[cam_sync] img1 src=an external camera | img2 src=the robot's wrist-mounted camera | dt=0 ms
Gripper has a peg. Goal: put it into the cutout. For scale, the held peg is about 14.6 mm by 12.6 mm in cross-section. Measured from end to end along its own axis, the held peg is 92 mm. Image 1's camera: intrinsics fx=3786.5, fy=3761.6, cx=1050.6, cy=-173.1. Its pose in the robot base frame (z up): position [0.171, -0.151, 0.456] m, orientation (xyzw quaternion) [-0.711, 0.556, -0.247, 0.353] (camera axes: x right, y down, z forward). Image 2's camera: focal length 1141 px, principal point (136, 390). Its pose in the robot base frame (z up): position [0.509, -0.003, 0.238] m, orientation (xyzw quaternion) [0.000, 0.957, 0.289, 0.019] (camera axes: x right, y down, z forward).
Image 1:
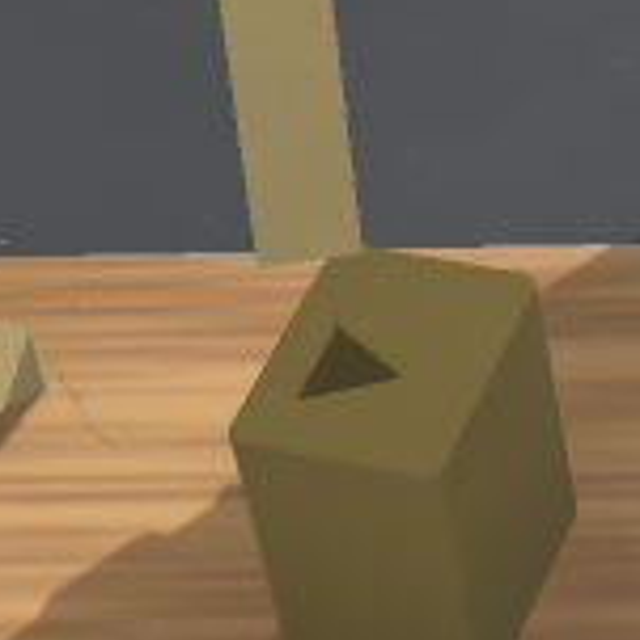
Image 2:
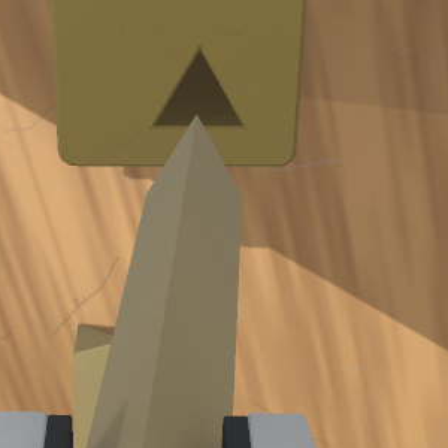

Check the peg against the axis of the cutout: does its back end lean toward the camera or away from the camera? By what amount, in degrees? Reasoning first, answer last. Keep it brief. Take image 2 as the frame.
If it were straight, the peg would be seen about 23° from end-on
It's seen about 20° from end-on
Its back end leans 23 - 20 = 3° toward the camera, so its tip points away from the camera
Answer: toward, 3 deg
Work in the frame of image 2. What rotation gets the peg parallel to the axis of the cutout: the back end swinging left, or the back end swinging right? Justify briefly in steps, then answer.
Tip at (195, 167)
50 mm back along its center line: (172, 320)
If it were straight, that would be at (198, 338)
The difference has a component of 24.6 px left
At about 8.78 px/mm, that's 24.6 / 8.78 = 2.8 mm
Its back end leans asin(2.8 / 50) = 3° that way, so its tip points right
Answer: right
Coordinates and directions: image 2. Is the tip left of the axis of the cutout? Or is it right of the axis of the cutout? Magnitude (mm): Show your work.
Tip at (195, 167), cutout at (199, 102)
Gap along the axis ≈ 24.3 mm
Pushed straight in, it lands at (194, 111)
Its miss has a component of 5.1 px left
Scale that way ≈ 5.96 px/mm
Offset = 5.1 / 5.96 = 0.9 mm
Answer: left, 0.9 mm
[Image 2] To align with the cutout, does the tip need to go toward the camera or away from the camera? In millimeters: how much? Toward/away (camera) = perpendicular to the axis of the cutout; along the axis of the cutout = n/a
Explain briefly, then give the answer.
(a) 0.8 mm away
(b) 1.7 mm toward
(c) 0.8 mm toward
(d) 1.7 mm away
Image 2: tip at (195, 167), cutout at (199, 102)
Image 1: tip at (308, 243), cutout at (343, 365)
Let g be the gap along the axis, d the offset away from image 2's camera, and s the offset to the right in image 2
s ≈ -0.9 mm
In image 2 it looks 9.6 mm out along the axis: 0.33 g + 0.94 d + 0.01 s = 9.6
In image 1 it looks 18.1 mm out along the axis: 0.7 g + 0.36 d - 0.62 s = 18.1
Solving: g = 24.2 mm, d = 1.7 mm
Answer: b
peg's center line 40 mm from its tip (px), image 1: (279, 26)
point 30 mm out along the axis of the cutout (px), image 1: (309, 220)
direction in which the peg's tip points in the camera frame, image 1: [-0.02, 0.80, 0.60]
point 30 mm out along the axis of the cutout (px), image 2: (201, 172)
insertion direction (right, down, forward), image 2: [0.04, -0.55, 0.83]
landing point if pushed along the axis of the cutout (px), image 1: (335, 360)
